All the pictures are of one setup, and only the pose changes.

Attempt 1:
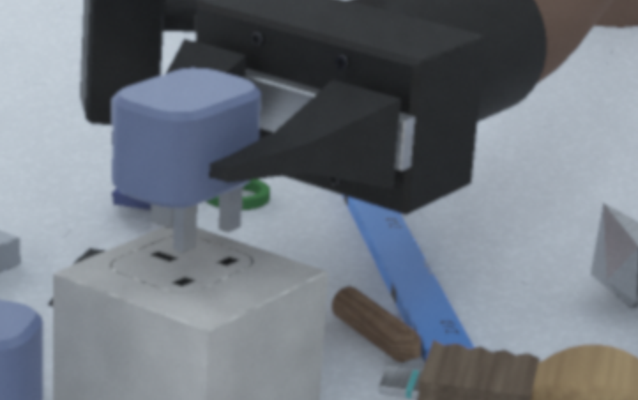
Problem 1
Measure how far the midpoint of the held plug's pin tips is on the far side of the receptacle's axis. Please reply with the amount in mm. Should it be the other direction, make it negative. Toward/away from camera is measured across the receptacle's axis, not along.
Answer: 0

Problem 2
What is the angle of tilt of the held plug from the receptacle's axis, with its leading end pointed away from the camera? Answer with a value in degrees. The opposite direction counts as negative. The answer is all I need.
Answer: 0

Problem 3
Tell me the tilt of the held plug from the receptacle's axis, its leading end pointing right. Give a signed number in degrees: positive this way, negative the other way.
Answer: 0
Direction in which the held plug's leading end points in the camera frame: [-0.07, 0.90, 0.44]

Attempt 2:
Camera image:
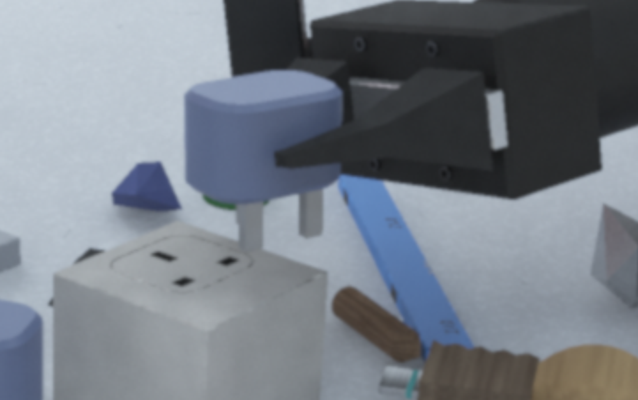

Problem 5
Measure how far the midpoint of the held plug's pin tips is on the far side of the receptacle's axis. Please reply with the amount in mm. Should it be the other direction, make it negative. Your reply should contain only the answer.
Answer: -13

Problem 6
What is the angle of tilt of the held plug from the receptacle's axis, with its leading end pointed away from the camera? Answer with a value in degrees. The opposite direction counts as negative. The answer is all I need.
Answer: -3

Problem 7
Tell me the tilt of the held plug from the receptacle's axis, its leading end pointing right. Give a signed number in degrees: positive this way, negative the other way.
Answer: 3
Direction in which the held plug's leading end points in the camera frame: [-0.02, 0.92, 0.38]

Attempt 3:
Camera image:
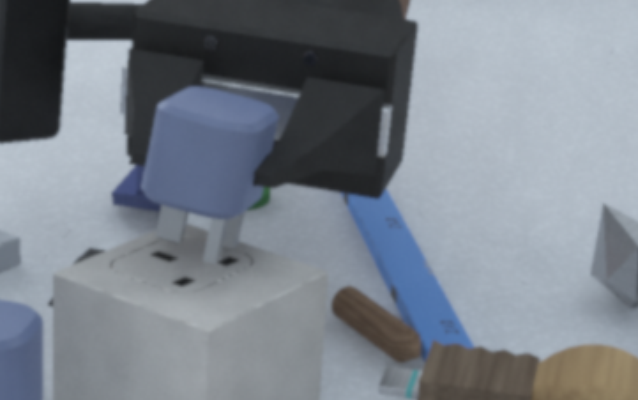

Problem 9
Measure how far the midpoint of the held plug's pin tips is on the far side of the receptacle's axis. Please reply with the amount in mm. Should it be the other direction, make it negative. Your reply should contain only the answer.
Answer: 2

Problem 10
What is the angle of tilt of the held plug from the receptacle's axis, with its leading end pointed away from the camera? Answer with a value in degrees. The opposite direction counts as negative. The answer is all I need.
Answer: -6

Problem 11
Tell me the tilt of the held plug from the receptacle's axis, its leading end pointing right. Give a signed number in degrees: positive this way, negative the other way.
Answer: -9
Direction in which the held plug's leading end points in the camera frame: [-0.22, 0.92, 0.31]

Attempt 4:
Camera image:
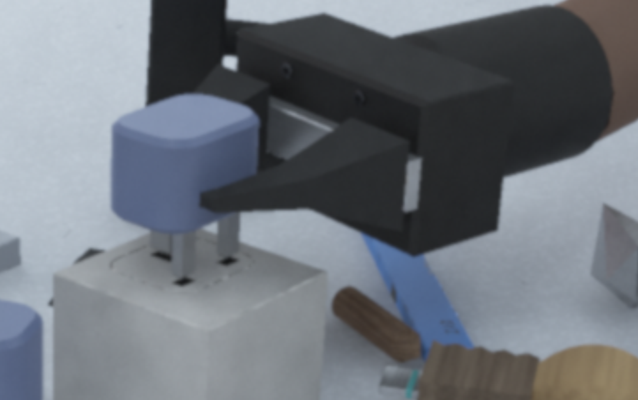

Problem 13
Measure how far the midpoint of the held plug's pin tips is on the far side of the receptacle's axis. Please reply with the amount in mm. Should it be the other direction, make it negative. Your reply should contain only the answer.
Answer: 0

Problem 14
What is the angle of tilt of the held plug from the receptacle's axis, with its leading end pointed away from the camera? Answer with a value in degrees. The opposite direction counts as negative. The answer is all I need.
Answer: 0

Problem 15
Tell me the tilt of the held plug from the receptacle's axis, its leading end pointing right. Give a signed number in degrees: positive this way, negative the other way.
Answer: 0
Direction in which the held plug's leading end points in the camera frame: [-0.06, 0.90, 0.43]

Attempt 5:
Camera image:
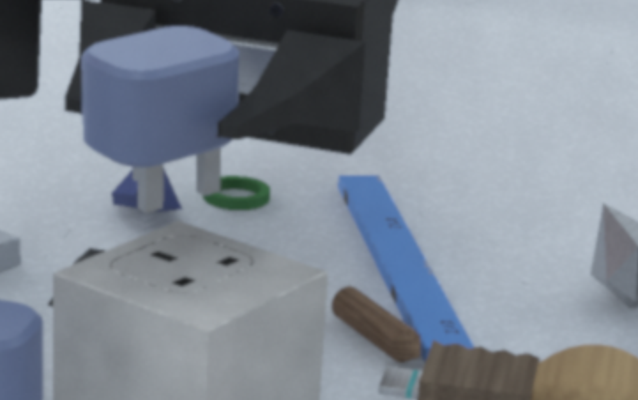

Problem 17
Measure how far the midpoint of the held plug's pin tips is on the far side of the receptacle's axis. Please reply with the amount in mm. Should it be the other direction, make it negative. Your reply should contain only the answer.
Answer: 0

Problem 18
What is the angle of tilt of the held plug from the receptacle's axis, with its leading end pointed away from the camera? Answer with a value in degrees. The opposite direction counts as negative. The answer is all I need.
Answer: 2

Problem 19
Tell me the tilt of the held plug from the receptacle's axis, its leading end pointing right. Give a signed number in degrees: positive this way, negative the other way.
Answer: 1
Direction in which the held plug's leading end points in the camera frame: [-0.05, 0.88, 0.47]
